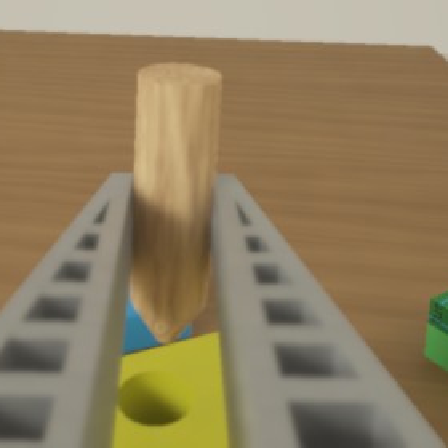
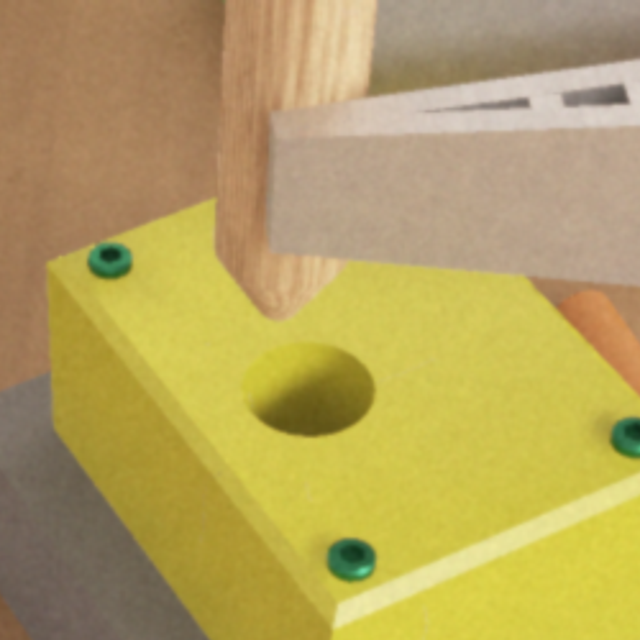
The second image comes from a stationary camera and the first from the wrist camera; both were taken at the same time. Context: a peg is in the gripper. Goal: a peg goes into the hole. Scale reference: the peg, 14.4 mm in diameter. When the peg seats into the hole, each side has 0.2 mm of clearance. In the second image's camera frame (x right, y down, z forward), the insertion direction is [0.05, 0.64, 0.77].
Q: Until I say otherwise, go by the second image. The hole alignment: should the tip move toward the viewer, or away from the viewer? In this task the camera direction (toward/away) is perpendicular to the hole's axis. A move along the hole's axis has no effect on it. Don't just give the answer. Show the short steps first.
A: The second image: tip at (277, 308), hole at (308, 388)
The first image: tip at (166, 336), hole at (155, 397)
Let g be the gap along the axis, d the offset away from the second image's camera, and s the offset to the right in the second image
s ≈ -3.8 mm
In the second image it looks 8.4 mm out along the axis: 0.7 g + 0.71 d + 0.01 s = 8.4
In the first image it looks 2.1 mm across the axis (right is positive): 0.98 d - 0.2 s = 2.1
Solving: g = 10.7 mm, d = 1.4 mm
So: toward

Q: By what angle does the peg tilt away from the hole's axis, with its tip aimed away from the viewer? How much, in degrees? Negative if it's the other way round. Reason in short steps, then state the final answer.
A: Tip at (277, 308)
30 mm back along its center line: (295, 78)
If it were straight, that would be at (288, 86)
The difference has a component of 8.6 px away from the viewer
At about 6.48 px/mm, that's 8.6 / 6.48 = 1.3 mm
Its top leans asin(1.3 / 30) = 2° that way, so its tip points toward the viewer
So: -2

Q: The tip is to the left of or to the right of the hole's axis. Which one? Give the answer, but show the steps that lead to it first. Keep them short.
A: Tip at (277, 308), hole at (308, 388)
Gap along the axis ≈ 10.7 mm
Pushed straight in, it lands at (273, 378)
Its miss has a component of 34.9 px to the left
Scale that way ≈ 9.12 px/mm
Offset = 34.9 / 9.12 = 3.8 mm
So: left
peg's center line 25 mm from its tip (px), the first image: (172, 217)
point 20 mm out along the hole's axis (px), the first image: (155, 303)
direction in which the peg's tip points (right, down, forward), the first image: [-0.04, 0.97, 0.26]
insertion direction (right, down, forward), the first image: [0.00, 0.97, 0.23]
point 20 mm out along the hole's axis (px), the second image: (317, 253)
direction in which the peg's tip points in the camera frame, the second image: [0.02, 0.67, 0.74]
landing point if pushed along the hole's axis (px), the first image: (165, 384)

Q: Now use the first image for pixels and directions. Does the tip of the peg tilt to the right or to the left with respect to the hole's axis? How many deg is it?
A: 2 deg left

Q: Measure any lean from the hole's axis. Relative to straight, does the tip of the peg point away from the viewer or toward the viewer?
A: away
